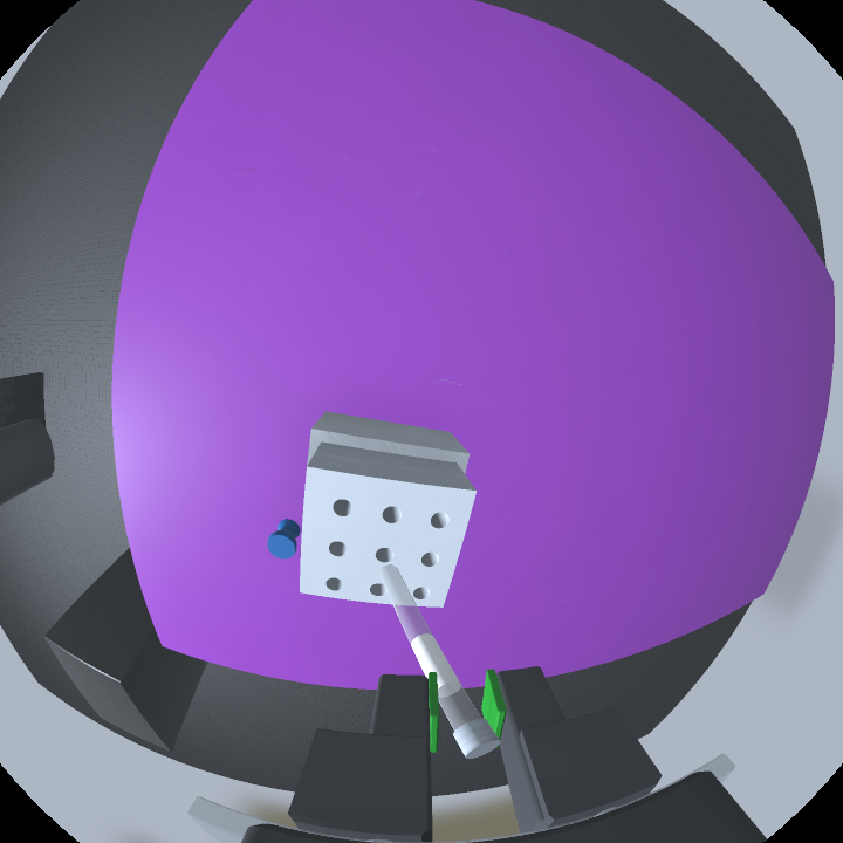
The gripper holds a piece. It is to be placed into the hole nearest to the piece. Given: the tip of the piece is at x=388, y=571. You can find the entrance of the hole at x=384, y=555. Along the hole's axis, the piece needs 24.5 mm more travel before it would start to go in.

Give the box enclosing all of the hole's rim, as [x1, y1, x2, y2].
[375, 547, 393, 562]
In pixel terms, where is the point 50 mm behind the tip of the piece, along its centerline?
x=429, y=654
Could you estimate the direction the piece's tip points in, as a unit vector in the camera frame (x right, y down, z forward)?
[-0.34, -0.19, 0.92]
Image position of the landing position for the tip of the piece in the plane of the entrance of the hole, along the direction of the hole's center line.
x=386, y=542
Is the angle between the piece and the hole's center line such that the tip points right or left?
left
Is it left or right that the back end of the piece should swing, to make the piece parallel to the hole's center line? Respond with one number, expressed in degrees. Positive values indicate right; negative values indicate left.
-12
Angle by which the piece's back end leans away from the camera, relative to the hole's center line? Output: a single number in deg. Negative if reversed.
0
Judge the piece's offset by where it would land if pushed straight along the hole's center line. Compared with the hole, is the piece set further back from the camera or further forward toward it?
Further forward
